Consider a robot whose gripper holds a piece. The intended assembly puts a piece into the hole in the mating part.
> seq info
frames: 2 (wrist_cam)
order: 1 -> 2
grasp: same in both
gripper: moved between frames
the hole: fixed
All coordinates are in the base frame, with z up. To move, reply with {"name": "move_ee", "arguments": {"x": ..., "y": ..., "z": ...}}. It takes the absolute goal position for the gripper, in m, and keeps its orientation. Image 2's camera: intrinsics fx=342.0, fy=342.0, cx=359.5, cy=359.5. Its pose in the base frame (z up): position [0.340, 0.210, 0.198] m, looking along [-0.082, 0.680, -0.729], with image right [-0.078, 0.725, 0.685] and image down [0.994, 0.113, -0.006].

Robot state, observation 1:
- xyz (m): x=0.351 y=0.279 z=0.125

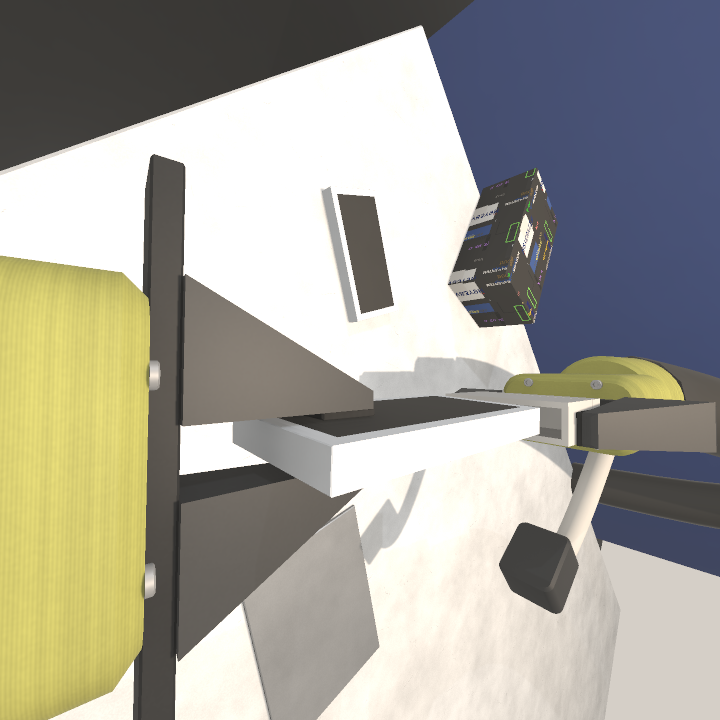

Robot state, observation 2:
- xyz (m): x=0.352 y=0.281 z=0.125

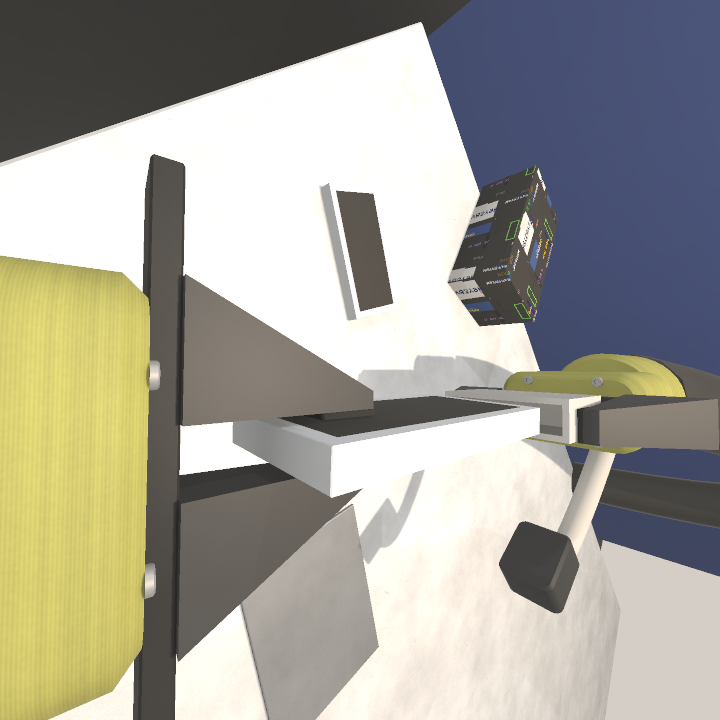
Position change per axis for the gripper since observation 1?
x=0.001 y=0.002 z=0.000
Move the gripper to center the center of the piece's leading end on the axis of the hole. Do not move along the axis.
{"name": "move_ee", "arguments": {"x": 0.352, "y": 0.280, "z": 0.131}}
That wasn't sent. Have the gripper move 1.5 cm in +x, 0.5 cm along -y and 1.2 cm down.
{"name": "move_ee", "arguments": {"x": 0.367, "y": 0.276, "z": 0.113}}
